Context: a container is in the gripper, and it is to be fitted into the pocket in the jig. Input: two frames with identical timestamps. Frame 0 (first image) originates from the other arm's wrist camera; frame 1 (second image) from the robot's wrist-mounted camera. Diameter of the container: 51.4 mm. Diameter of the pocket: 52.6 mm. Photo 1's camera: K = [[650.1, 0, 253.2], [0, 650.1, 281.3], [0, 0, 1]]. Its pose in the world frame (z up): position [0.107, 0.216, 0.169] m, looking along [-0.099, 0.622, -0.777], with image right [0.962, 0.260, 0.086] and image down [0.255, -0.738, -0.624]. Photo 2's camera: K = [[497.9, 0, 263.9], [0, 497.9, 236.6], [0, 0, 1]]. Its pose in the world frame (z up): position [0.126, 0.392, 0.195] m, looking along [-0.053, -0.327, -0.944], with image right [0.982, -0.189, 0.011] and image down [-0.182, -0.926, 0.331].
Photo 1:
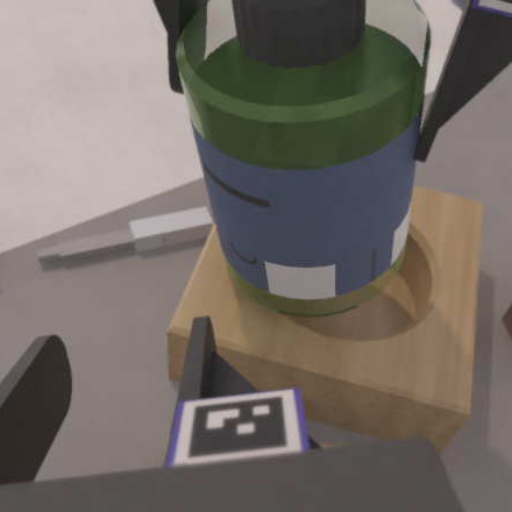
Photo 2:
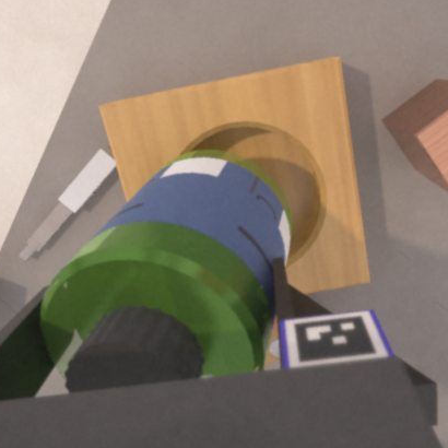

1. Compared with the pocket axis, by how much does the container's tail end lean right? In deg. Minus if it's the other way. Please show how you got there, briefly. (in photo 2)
Leading end at x=217, y=220
50 mm back along its center line: x=173, y=303
If it were straight, that would be at x=202, y=281
The difference has a component of 24.8 px left
At about 4.02 px/mm, that's 24.8 / 4.02 = 6.2 mm
Its tail end leans asin(6.2 / 50) = 7° that way, so its leading end points right
Answer: -7

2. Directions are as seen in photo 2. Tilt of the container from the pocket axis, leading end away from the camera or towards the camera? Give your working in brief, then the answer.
If it were straight, the container would be seen about 18° from end-on
It's seen about 28° from end-on
Its tail end leans 28 - 18 = 10° away from the camera, so its leading end points towards the camera
Answer: towards

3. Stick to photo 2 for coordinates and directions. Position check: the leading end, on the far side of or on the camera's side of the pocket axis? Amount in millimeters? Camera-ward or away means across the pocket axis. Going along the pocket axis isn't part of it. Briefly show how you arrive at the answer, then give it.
Photo 2: leading end at x=217, y=220, pocket at x=246, y=203
Photo 1: leading end at x=312, y=244, pocket at x=345, y=261
Let g be the gap along the axis, d the offset away from photo 2's camera, and s the offset to the right in photo 2
s ≈ -8.8 mm
In photo 2 it looks 6.7 mm out along the axis: 0.27 g + 0.96 d + 0.09 s = 6.7
In photo 1 it looks 1.9 mm out along the axis: 0.68 g - 0.7 d - 0.24 s = 1.9
Solving: g = 6.0 mm, d = 6.1 mm
Answer: far side, 6.1 mm

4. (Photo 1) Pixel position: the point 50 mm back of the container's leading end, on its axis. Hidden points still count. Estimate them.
x=304, y=105

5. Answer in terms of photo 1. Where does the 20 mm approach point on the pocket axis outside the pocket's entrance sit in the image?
x=360, y=213

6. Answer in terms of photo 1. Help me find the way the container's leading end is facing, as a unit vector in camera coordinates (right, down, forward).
[0.11, 0.58, 0.81]

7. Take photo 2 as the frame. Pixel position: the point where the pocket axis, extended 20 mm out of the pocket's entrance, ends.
x=245, y=220

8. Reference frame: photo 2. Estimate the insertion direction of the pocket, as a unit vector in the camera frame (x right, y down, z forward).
[-0.01, -0.33, 0.94]

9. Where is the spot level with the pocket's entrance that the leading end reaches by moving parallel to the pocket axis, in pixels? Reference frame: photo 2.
x=219, y=215

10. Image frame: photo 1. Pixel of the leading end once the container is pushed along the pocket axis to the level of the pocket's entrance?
x=309, y=258

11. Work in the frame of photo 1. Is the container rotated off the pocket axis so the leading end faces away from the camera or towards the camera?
away

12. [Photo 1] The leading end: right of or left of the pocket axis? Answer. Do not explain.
left

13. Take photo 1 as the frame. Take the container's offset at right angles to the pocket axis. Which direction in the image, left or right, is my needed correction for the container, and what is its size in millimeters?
Right, 10.4 mm
